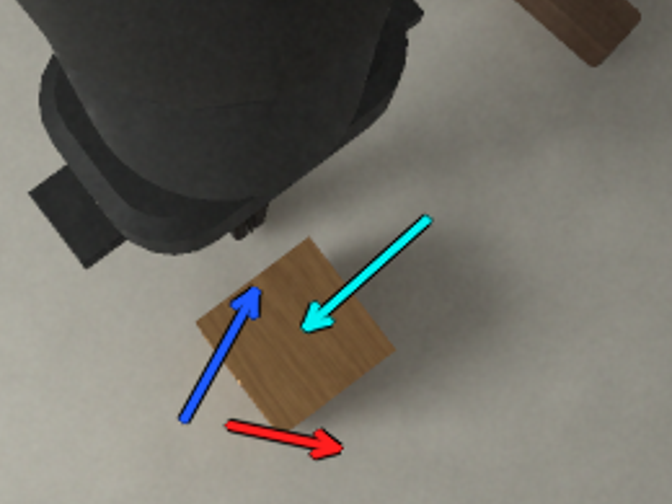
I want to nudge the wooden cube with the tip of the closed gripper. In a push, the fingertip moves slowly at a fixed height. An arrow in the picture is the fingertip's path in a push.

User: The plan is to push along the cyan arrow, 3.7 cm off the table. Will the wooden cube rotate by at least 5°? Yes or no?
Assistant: No
